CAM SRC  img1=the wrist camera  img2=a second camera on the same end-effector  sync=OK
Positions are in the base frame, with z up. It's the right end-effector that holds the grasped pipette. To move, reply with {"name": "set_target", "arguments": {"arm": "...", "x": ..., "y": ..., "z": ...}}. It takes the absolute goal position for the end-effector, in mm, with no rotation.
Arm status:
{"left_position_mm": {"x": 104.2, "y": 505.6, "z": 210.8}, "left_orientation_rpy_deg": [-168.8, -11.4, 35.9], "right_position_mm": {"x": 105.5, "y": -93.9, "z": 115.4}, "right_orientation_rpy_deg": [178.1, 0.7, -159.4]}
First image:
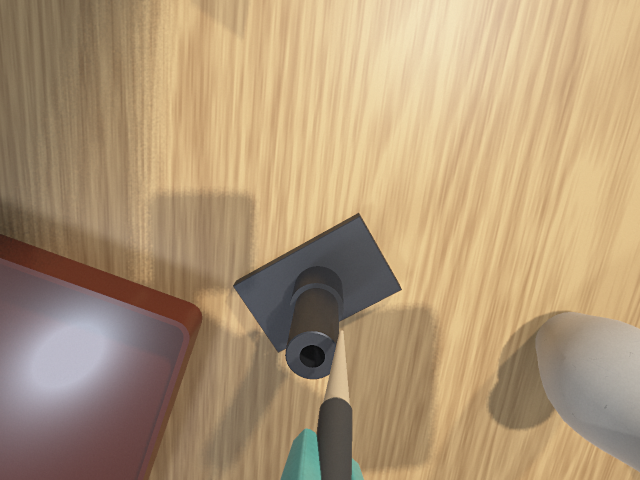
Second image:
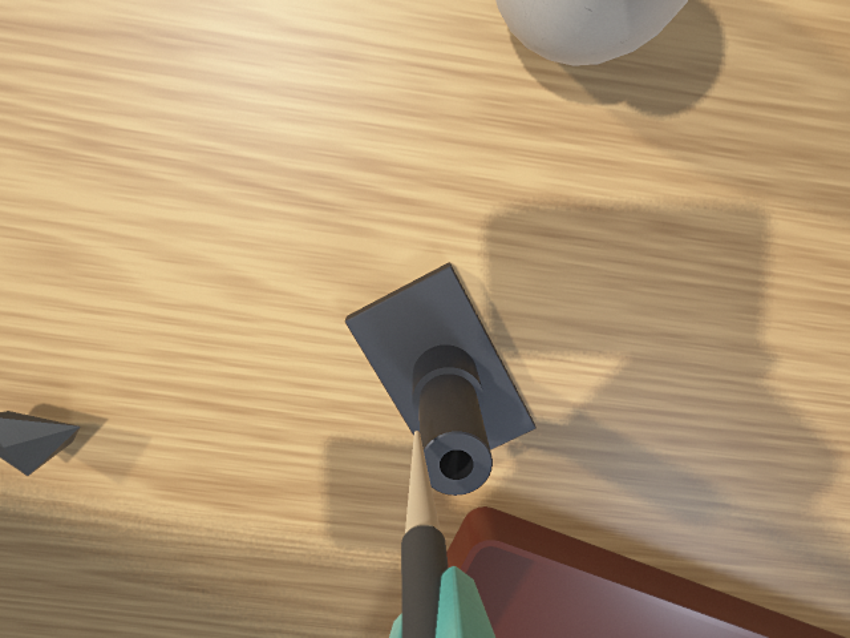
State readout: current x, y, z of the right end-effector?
{"x": 105.5, "y": -93.9, "z": 115.4}

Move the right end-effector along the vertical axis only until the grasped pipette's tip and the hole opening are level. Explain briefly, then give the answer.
Now at {"x": 105.5, "y": -93.9, "z": 115.4}
Move by {"x": 0.0, "y": 0.0, "z": -1.7}
x: 105.5 + 0.0 = 105.5
y: -93.9 + 0.0 = -93.9
z: 115.4 - 1.7 = 113.7
Answer: {"name": "set_target", "arguments": {"arm": "right", "x": 105.5, "y": -93.9, "z": 113.7}}

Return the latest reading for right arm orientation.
[178.1, 0.7, -159.4]
